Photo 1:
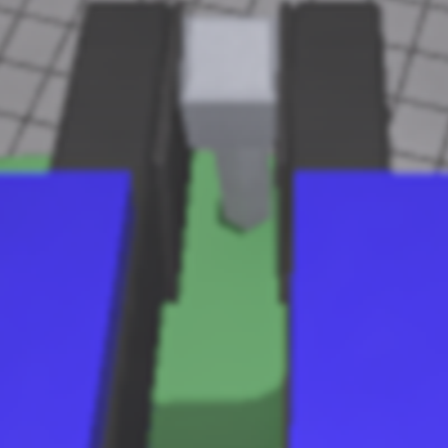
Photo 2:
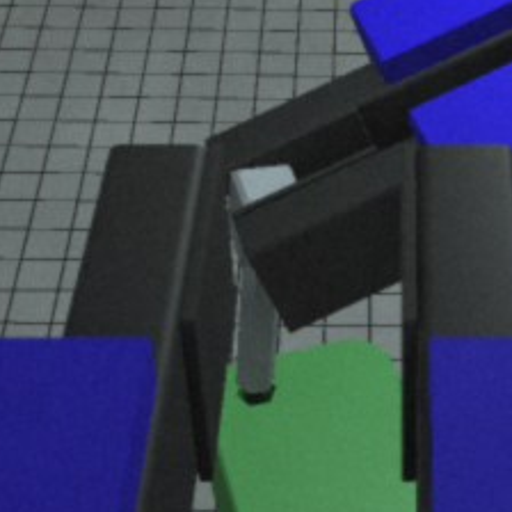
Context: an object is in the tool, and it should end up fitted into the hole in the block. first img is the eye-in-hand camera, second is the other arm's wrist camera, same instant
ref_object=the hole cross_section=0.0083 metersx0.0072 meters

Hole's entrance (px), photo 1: (241, 210)
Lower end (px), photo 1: (248, 206)
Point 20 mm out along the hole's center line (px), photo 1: (225, 145)
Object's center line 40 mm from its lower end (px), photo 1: (234, 90)
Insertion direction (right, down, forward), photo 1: [0.06, 0.54, 0.84]
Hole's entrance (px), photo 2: (256, 391)
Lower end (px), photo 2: (254, 381)
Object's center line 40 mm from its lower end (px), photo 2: (264, 225)
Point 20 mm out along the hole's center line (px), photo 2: (252, 322)
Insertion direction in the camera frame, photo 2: [-0.03, 0.73, 0.68]
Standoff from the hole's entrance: 1.4 mm
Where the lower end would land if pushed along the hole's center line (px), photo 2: (255, 386)
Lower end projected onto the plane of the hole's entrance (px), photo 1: (249, 210)
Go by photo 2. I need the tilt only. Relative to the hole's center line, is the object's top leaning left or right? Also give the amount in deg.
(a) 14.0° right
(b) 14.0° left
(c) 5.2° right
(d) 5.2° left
c
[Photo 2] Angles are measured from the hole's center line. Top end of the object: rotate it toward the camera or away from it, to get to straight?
Toward
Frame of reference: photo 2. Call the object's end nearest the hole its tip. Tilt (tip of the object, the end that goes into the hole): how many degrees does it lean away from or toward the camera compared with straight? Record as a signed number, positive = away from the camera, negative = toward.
-4.7°
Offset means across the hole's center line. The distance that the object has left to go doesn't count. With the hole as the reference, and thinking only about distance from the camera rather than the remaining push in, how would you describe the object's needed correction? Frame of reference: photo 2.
Closer to the camera
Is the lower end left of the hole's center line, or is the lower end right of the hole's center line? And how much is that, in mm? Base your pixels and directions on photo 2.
Left, 0.2 mm
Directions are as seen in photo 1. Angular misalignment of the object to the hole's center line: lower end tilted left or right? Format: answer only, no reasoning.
Left
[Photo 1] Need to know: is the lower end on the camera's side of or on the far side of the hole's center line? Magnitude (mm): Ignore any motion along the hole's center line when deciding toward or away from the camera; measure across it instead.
Camera's side, 0.3 mm
